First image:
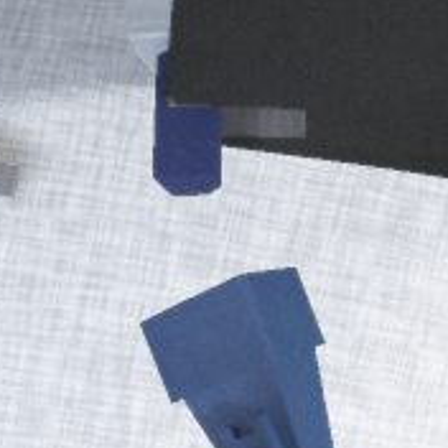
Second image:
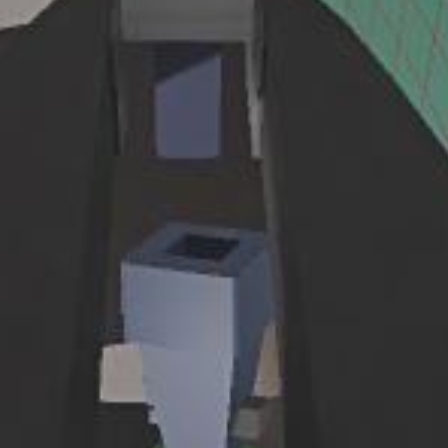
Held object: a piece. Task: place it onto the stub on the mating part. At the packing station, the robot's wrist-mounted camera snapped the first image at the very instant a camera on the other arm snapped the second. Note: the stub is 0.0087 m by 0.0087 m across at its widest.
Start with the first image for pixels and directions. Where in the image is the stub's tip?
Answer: [187, 192]
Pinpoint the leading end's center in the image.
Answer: [219, 293]
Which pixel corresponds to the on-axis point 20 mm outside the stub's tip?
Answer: [186, 326]
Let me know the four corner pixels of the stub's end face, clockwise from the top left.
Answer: [165, 189], [203, 188], [208, 195], [172, 196]
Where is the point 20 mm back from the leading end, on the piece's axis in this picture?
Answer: [268, 417]
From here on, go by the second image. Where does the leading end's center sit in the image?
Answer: [202, 247]
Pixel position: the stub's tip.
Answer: [188, 146]
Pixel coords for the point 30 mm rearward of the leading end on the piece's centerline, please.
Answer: [205, 423]
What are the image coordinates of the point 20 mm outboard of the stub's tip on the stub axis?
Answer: [188, 251]
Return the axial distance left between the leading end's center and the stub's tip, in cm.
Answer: 1.5 cm
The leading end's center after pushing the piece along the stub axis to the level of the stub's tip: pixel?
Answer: [202, 166]
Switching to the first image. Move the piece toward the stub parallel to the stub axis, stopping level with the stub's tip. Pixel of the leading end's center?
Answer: [220, 193]
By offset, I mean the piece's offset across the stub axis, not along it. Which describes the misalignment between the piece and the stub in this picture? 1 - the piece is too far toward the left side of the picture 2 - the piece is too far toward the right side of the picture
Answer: 2
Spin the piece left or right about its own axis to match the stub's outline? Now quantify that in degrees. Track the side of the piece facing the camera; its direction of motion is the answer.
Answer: Right, 22.8°
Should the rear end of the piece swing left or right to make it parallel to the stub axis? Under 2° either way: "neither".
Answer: Left
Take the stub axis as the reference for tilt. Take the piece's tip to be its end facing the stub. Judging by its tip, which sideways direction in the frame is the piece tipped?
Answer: Left
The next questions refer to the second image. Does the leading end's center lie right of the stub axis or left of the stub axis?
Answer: Right
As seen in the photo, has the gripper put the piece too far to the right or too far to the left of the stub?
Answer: It has put it too far to the right.
